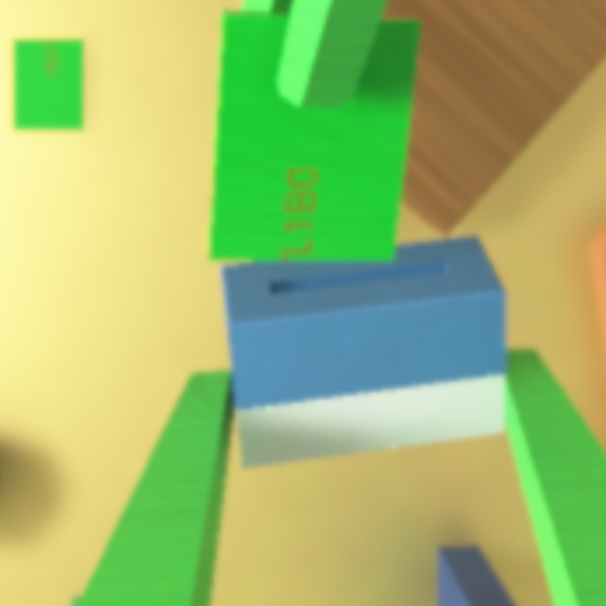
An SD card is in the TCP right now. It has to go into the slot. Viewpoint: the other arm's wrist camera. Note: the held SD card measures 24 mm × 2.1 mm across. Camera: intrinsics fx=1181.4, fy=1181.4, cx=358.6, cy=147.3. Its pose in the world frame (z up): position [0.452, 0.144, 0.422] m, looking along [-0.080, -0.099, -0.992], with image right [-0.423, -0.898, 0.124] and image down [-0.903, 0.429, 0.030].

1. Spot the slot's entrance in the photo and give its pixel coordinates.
(359, 277)
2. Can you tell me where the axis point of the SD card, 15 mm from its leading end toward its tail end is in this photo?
(311, 148)
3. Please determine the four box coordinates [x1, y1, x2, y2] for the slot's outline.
[268, 261, 449, 294]
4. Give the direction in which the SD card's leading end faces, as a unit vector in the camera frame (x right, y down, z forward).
[-0.10, 0.94, 0.33]
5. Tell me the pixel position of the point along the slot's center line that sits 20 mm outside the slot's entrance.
(353, 147)
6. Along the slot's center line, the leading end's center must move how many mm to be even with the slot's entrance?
8.4 mm
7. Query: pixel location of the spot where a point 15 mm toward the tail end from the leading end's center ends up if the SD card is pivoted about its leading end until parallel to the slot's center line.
(293, 154)
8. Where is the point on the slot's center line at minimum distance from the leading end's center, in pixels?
(356, 224)
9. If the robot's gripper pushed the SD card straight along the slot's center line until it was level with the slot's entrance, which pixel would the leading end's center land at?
(305, 312)
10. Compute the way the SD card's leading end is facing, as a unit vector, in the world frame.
[-0.83, 0.46, -0.31]
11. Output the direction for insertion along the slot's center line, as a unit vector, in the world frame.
[-0.86, 0.30, -0.41]
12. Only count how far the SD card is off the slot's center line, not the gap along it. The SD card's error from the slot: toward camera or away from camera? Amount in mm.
Toward camera, 7.7 mm.
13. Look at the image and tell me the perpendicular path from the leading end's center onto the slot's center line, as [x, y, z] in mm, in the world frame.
[-0.1, -8.7, -6.3]
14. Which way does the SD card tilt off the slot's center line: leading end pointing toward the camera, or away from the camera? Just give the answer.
toward
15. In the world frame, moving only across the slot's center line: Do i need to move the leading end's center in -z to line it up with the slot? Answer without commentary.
yes
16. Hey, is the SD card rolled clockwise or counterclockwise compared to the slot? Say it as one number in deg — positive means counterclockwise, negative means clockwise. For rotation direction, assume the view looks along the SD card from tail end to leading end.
2
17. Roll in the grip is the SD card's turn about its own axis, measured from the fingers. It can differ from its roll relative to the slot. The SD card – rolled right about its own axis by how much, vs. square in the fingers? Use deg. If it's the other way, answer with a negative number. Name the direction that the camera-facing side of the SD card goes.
-22
